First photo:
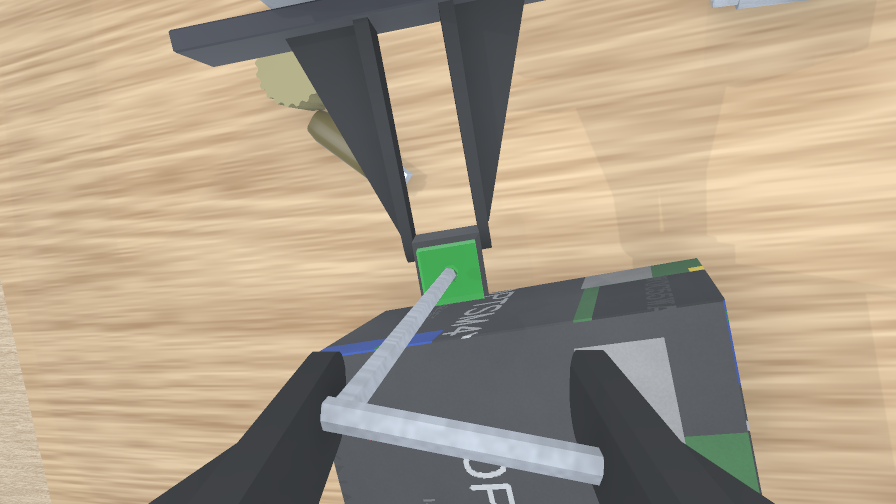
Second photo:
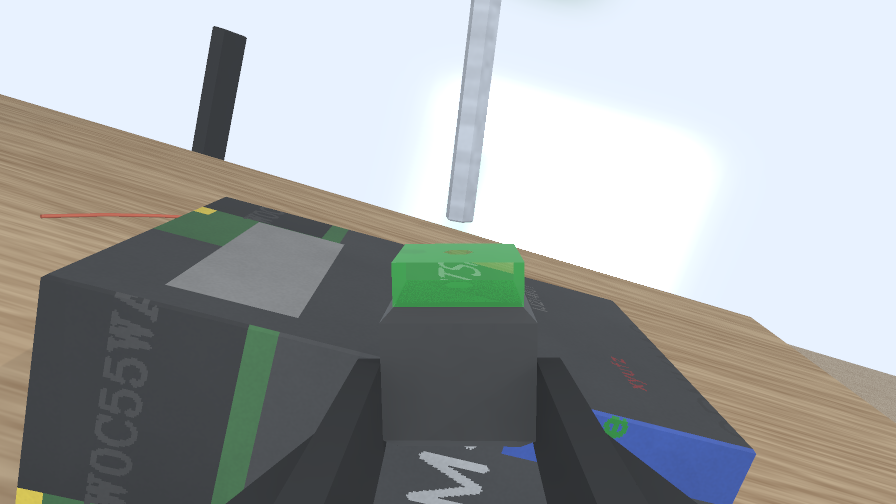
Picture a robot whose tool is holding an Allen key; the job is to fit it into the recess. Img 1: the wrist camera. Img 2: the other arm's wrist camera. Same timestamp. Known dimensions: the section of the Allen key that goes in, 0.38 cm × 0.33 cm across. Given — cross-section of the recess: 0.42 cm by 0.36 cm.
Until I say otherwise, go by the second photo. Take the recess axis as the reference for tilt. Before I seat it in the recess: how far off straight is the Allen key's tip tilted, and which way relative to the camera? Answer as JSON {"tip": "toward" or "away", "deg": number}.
{"tip": "away", "deg": 3}
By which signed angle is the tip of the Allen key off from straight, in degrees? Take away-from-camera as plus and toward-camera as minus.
+3°
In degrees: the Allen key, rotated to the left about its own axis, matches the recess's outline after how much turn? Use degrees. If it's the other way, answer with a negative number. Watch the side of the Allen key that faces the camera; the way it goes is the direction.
-17
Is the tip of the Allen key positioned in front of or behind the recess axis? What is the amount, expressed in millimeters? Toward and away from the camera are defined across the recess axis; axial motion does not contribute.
in front, 1.3 mm
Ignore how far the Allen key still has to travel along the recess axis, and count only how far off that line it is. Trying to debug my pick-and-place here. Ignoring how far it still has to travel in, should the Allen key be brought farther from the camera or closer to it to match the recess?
Farther
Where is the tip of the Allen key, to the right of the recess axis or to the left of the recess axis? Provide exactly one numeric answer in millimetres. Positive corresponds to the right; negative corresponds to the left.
0.1
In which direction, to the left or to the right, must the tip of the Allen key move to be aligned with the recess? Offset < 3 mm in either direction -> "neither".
neither
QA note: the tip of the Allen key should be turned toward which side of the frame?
Right
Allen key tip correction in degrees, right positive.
7
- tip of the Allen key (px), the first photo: [449, 274]
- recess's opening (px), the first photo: [450, 275]
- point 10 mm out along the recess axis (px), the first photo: [450, 284]
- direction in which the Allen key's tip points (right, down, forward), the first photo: [0.15, -0.15, 0.98]
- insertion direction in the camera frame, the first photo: [0.02, -0.19, 0.98]
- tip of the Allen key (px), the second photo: [459, 220]
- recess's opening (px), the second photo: [458, 252]
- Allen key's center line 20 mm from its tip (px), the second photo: [478, 61]
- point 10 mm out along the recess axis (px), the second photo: [458, 177]
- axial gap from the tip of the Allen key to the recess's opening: 4.4 mm
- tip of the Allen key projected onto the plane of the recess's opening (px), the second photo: [459, 253]
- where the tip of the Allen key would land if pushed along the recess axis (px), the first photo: [449, 270]
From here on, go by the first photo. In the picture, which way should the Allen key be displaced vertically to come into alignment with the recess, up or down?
Down
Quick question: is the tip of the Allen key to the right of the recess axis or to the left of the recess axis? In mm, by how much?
left, 0.3 mm
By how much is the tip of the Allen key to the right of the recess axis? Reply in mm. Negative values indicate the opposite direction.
-0.3
